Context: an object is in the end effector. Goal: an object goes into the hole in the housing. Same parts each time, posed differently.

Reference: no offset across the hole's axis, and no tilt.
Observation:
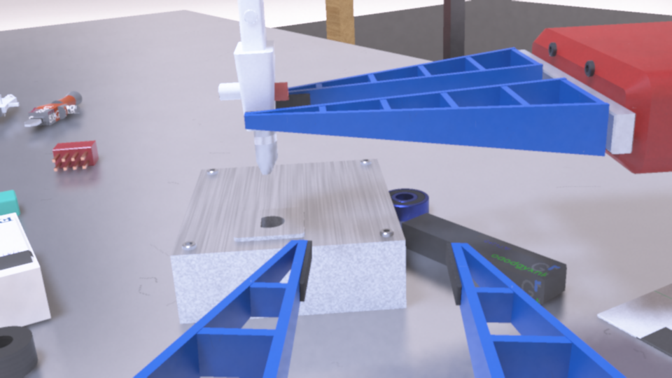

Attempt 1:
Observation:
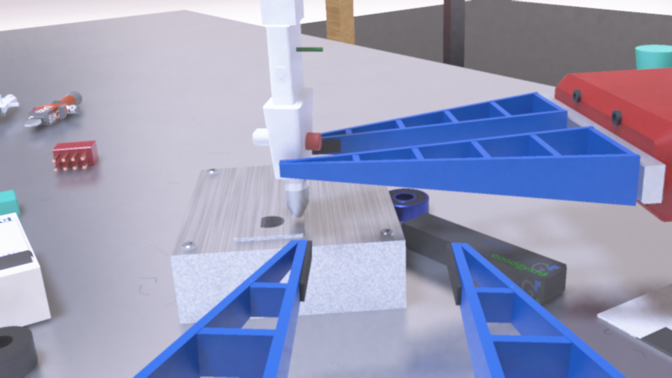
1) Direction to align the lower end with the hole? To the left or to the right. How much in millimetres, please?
Left, 10 mm
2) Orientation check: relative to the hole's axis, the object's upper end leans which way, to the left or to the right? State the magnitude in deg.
0°
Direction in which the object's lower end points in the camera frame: [0.04, 0.91, 0.41]

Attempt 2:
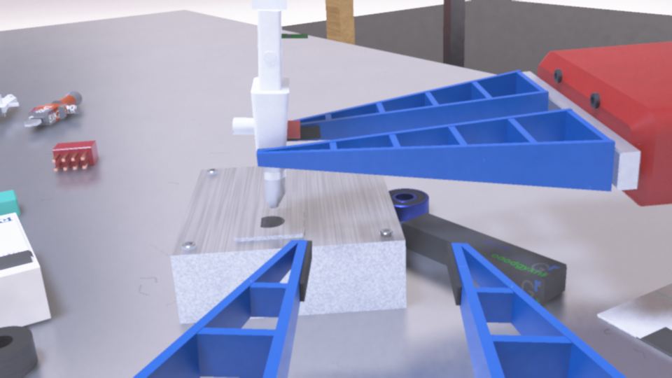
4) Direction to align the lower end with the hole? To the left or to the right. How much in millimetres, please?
Left, 1 mm
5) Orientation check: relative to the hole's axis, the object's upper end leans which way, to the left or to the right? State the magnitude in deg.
Right, 4°
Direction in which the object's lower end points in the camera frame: [-0.02, 0.93, 0.36]

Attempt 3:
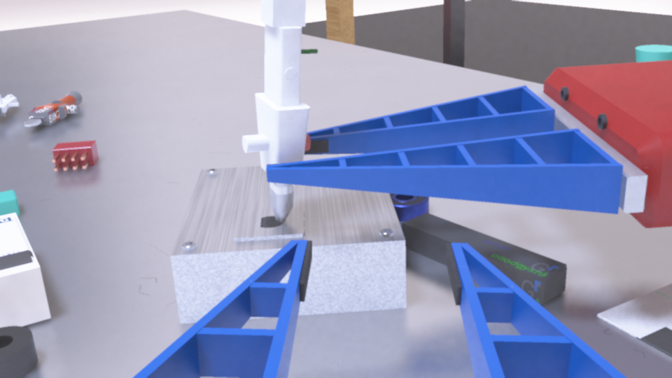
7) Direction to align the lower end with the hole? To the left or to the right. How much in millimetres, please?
Left, 4 mm
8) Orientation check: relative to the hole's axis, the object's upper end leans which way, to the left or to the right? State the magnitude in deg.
Right, 5°
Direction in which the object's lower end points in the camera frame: [-0.04, 0.93, 0.36]

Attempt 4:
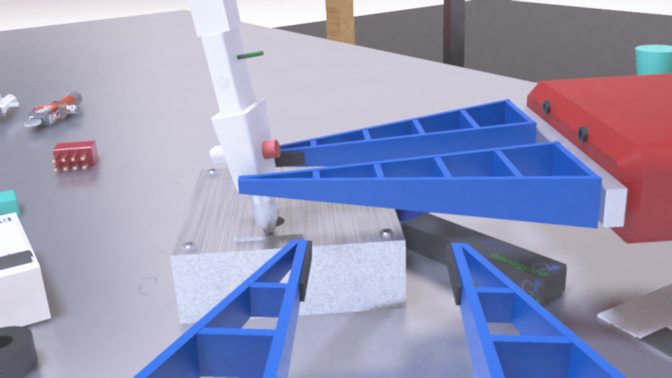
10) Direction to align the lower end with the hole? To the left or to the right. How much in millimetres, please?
Right, 1 mm
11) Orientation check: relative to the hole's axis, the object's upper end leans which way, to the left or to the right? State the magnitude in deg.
Left, 8°
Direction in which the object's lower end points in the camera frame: [0.20, 0.93, 0.29]

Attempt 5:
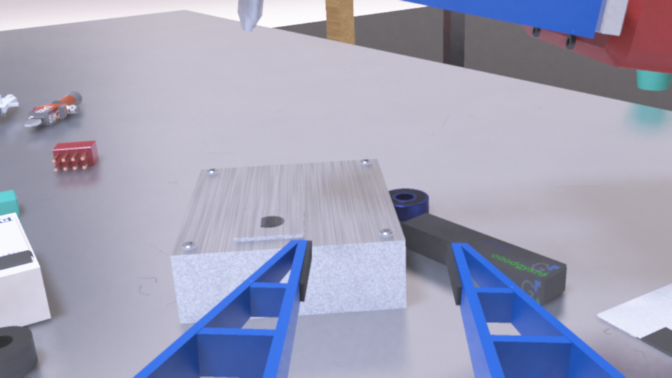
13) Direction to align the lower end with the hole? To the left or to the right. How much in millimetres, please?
Right, 2 mm
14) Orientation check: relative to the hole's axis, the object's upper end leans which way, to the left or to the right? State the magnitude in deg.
Right, 10°
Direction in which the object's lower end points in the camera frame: [-0.13, 0.94, 0.31]

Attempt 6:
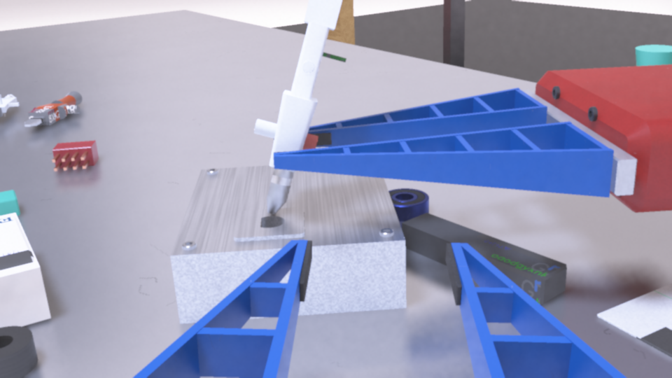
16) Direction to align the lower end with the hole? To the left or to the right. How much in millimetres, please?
Left, 1 mm
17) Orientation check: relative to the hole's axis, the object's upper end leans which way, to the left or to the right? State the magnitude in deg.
Right, 19°
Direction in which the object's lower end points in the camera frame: [-0.26, 0.95, 0.17]

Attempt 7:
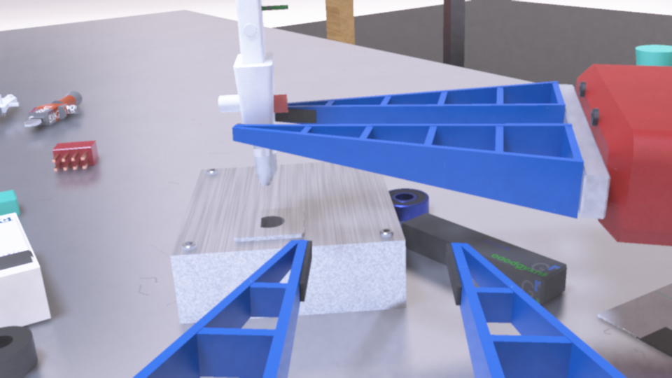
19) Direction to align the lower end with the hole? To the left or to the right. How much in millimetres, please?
Right, 1 mm
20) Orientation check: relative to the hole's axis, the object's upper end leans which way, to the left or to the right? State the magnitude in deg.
0°
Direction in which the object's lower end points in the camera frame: [0.05, 0.93, 0.36]
